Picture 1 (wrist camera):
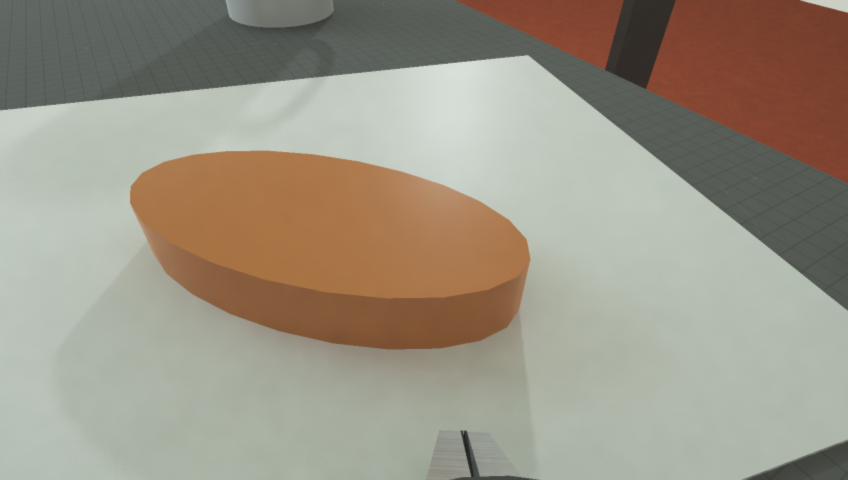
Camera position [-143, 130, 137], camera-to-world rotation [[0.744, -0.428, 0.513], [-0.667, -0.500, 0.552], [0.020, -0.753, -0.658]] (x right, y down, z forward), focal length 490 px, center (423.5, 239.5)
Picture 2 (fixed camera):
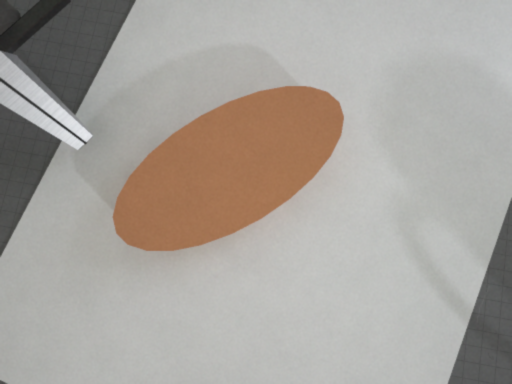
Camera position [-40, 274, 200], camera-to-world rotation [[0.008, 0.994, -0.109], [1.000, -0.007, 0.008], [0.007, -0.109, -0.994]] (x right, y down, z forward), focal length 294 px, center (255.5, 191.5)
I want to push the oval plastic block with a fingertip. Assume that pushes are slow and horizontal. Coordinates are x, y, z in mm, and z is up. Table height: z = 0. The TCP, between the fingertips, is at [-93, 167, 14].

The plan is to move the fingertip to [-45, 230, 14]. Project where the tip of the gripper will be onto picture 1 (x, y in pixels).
[433, 243]

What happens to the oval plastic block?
It slides, and turns counterclockwise by about 20° (seen from above).
